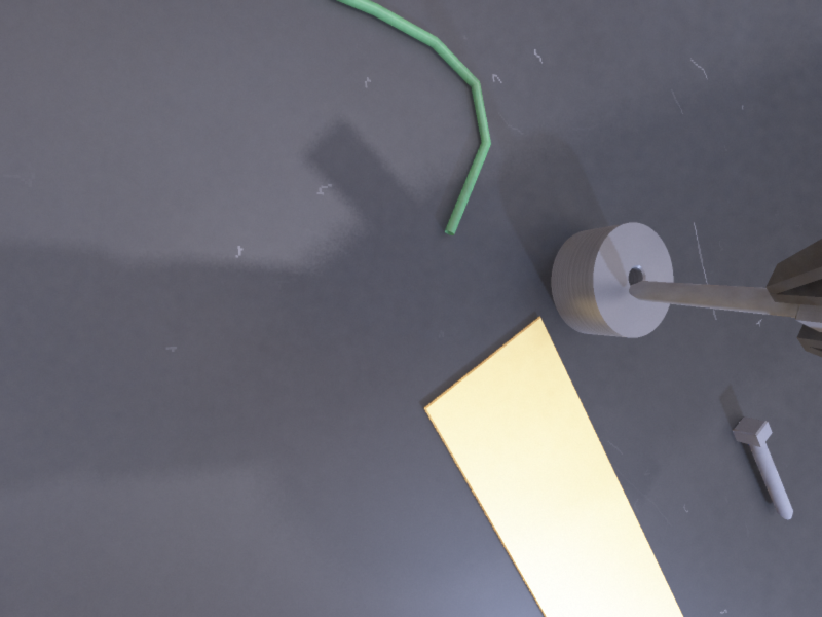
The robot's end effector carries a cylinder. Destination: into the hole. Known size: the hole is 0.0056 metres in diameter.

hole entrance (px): (637, 278)
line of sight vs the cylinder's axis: 47 deg
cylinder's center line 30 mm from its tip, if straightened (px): (765, 287)
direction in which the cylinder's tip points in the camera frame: [-0.37, -0.10, 0.92]

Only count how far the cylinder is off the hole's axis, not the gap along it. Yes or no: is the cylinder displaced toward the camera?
Yes

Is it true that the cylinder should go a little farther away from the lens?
Yes
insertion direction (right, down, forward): [-0.43, -0.02, 0.90]
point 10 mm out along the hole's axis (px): (673, 276)
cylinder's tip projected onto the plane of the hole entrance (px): (628, 290)
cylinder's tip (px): (633, 290)
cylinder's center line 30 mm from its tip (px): (758, 300)

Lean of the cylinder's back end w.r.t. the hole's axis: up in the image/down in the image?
down

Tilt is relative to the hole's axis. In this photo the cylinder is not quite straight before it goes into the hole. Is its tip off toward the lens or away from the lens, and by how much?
Away from the lens, 4°

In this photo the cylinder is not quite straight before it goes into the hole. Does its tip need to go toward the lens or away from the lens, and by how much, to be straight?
Toward the lens, 4°
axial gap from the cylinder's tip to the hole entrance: 1.4 mm
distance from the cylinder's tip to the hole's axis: 4.6 mm
